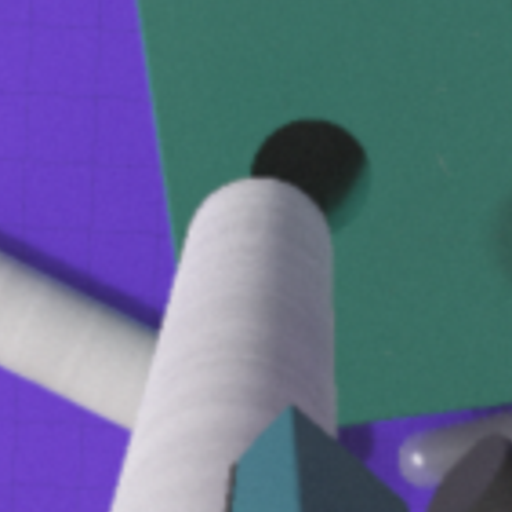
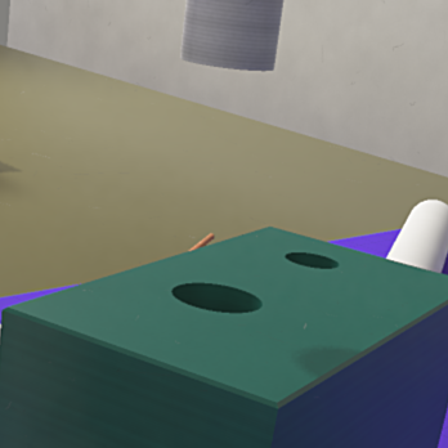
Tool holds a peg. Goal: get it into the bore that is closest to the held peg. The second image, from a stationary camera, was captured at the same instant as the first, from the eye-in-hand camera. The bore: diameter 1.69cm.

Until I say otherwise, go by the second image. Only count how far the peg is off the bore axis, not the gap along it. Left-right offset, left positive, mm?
4 mm
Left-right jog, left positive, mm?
-4 mm
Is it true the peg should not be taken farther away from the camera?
Yes
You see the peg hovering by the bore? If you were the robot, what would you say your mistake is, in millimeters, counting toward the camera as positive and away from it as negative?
-5 mm
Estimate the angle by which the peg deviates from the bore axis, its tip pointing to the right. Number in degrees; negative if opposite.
1
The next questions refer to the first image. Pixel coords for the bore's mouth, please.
[310, 178]
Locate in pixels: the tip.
[259, 249]
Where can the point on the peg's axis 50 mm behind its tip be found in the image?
[238, 421]
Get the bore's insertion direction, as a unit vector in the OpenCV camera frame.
[-0.02, -0.16, 0.99]
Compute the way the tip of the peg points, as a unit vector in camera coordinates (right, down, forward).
[0.00, -0.17, 0.98]
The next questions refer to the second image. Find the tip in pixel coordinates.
[227, 63]
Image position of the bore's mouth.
[217, 297]
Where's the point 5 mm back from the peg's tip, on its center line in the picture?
[230, 33]
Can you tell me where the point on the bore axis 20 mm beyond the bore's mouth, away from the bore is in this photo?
[233, 189]
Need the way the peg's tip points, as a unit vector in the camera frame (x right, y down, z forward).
[-0.11, 0.92, 0.38]
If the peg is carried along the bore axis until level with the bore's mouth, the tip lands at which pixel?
[194, 286]
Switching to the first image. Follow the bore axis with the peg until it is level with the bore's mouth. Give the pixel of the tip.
[264, 168]
